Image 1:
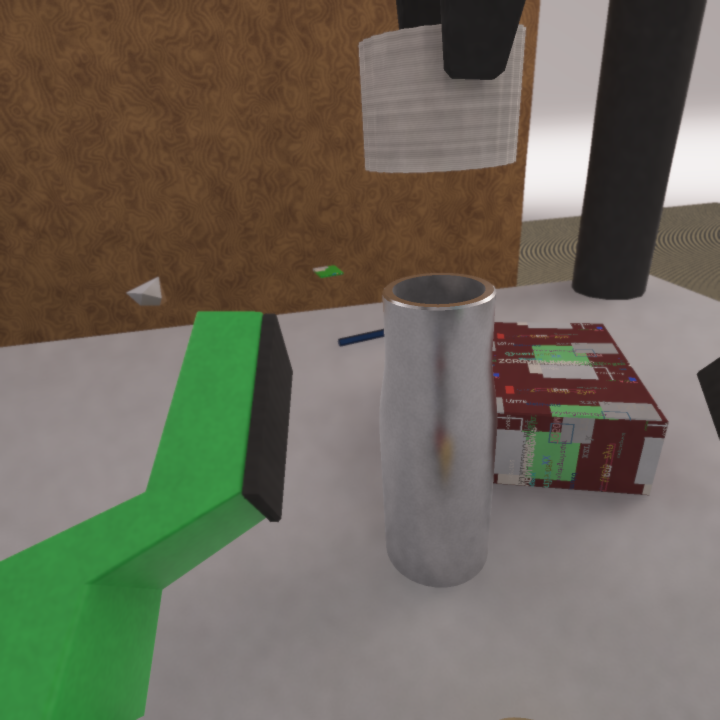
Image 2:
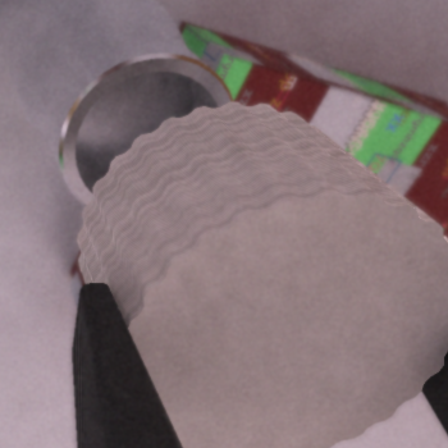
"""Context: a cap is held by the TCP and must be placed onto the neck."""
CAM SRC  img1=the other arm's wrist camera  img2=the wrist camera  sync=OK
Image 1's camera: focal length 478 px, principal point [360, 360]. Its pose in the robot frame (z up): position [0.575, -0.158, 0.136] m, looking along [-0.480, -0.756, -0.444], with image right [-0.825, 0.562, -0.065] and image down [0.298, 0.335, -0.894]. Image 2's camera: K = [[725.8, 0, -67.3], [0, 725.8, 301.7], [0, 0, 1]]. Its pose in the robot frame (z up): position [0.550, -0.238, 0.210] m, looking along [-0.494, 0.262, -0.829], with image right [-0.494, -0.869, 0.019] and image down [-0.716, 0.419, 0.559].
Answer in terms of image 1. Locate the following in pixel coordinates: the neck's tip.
[438, 288]

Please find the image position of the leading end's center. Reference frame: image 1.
[438, 164]

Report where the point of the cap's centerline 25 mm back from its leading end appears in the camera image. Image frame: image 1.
[439, 39]

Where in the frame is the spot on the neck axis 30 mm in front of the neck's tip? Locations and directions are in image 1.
[439, 168]

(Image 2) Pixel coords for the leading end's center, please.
[208, 231]

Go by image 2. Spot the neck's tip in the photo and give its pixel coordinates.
[148, 144]

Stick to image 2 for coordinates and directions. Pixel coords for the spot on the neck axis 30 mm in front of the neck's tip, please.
[207, 229]

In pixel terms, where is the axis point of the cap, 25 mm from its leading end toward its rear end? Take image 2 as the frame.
[288, 345]

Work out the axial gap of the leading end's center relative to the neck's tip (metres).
0.0308 m

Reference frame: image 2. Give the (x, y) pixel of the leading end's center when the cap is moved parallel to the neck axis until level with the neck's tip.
[147, 143]

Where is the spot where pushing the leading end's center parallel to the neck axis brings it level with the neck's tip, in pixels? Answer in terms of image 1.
[437, 288]

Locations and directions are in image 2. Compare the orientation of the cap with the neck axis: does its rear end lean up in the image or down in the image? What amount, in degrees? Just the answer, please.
0°

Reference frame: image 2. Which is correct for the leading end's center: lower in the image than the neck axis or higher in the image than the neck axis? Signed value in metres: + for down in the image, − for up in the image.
-0.0002

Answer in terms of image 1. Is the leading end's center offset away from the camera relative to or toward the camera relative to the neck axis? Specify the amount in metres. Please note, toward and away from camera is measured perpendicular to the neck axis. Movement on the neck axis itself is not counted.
Toward, 0.0002 m

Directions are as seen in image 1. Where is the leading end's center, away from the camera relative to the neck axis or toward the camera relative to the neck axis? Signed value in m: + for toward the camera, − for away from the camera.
0.0002
